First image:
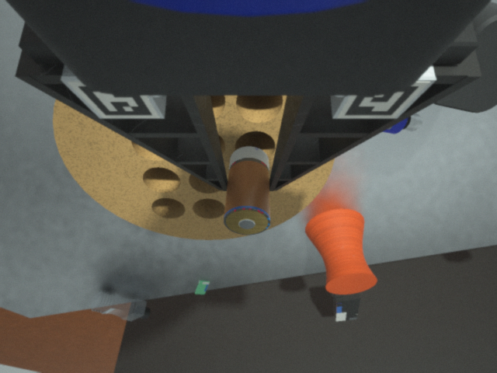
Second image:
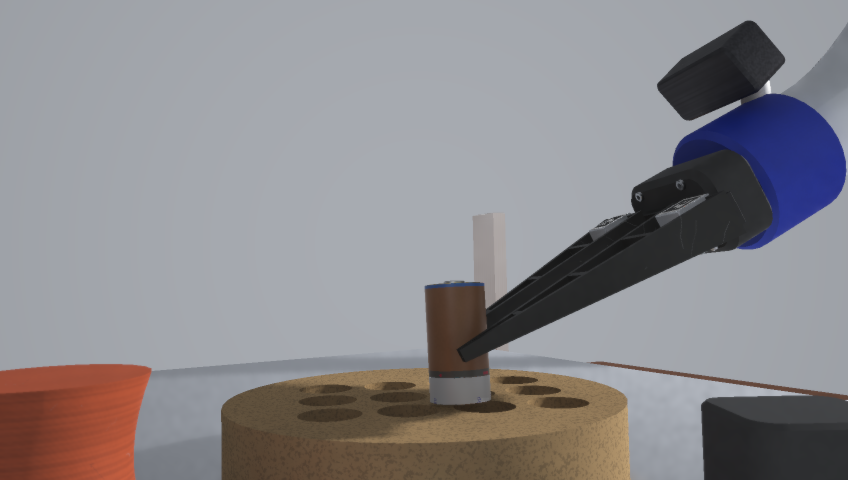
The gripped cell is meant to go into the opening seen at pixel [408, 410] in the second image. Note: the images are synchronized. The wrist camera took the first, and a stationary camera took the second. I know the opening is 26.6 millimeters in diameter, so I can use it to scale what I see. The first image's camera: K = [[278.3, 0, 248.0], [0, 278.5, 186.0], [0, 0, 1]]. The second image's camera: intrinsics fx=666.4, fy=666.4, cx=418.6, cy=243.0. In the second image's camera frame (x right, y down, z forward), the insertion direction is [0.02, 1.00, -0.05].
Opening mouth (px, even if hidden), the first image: (251, 182)
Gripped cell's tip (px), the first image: (249, 161)
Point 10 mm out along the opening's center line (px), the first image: (252, 192)
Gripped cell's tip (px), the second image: (460, 401)
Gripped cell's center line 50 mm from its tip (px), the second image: (454, 283)
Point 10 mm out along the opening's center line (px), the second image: (408, 386)
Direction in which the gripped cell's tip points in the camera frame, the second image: [0.05, 0.99, -0.11]
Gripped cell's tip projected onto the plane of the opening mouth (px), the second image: (460, 406)
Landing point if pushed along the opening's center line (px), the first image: (249, 158)

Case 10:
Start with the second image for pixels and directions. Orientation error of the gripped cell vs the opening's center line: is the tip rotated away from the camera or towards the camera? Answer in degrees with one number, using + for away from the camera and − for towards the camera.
-3

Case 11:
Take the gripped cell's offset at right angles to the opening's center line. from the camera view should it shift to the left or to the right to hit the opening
to the left

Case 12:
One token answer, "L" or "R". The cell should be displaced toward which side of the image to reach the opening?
L

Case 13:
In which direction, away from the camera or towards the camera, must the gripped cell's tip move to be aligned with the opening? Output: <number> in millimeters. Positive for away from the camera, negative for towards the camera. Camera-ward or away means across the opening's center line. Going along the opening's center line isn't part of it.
-7

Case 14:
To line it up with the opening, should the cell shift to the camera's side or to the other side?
the camera's side

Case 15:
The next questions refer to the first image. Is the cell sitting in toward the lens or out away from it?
in
